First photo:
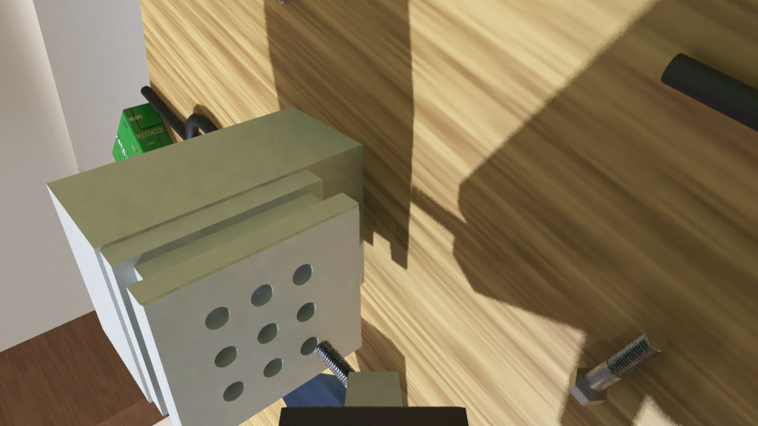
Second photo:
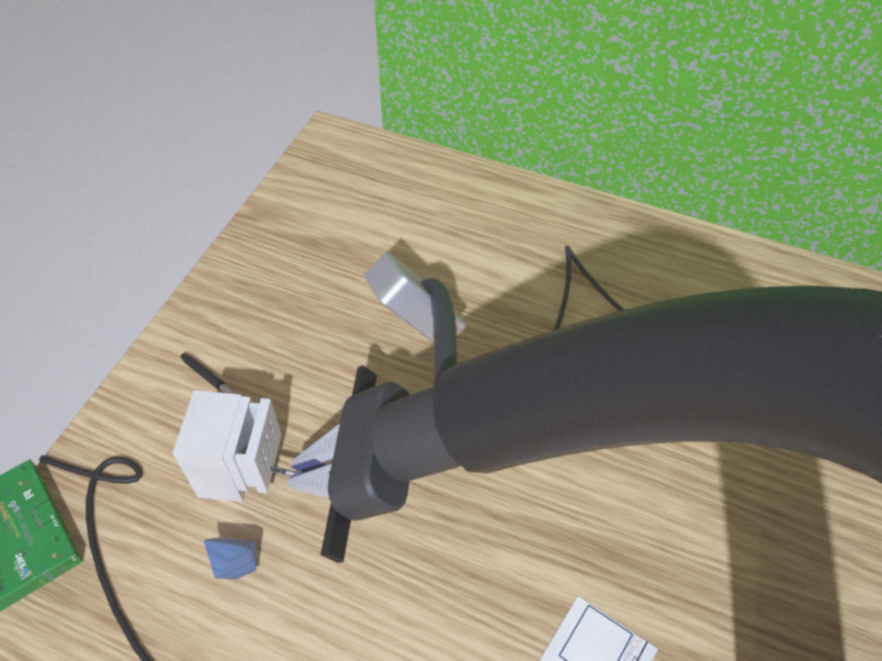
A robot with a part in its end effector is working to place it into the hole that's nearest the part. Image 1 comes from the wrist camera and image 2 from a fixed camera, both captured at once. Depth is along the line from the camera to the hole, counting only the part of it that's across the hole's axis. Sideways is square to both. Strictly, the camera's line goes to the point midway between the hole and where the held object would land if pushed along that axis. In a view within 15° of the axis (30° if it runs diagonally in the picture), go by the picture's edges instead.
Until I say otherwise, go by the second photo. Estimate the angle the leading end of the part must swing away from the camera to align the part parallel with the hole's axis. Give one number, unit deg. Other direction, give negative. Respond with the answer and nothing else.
-4

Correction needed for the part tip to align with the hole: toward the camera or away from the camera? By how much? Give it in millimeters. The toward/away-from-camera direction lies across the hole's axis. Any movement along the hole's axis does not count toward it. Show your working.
The second photo: leading end at [270, 468], hole at [267, 466]
The first photo: leading end at [321, 346], hole at [309, 346]
Let g be the gap along the axis, d the offset away from the second photo's camera, and s the offset downward in the second photo
s ≈ 0.8 mm
In the second photo it looks 2.2 mm out along the axis: 0.97 g + 0.25 d = 2.2
In the first photo it looks -1.8 mm across the axis (down is positive): -1.0 d + 0.02 s = -1.8
Solving: g = 1.8 mm, d = 1.8 mm
Answer: 1.8 mm toward

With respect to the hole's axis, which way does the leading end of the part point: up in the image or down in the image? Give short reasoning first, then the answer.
Leading end at [270, 468]
10 mm back along its center line: [285, 471]
If it were straight, that would be at [286, 469]
The difference has a component of 2.1 px down in the image
At about 1.6 px/mm, that's 2.1 / 1.6 = 1.3 mm
Its rear end leans asin(1.3 / 10) = 7° that way, so its leading end points up in the image
Answer: up
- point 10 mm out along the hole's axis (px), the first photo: [336, 373]
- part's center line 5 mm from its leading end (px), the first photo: [335, 361]
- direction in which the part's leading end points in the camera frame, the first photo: [-0.64, -0.55, 0.54]
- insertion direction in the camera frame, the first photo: [-0.65, -0.43, 0.62]
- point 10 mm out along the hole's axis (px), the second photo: [282, 468]
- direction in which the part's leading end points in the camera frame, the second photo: [-0.97, -0.20, 0.15]
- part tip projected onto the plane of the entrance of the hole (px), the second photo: [267, 467]
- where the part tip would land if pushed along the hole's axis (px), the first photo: [316, 341]
